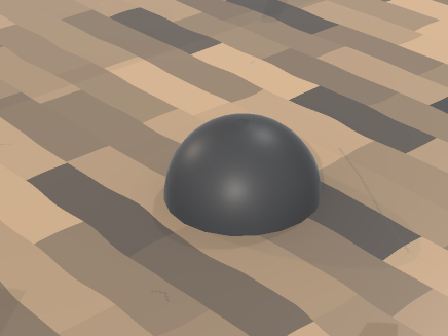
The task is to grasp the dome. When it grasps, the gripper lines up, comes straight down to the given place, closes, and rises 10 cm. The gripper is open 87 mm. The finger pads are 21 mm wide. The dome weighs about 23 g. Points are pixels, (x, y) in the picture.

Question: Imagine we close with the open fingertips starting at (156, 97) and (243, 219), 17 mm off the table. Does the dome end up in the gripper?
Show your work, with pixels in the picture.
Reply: Way in: clear.
The fingers overlap it by 9 mm from their tips.
They meet a corner or a slope.
That's too steep for friction to hold.
Answer: No
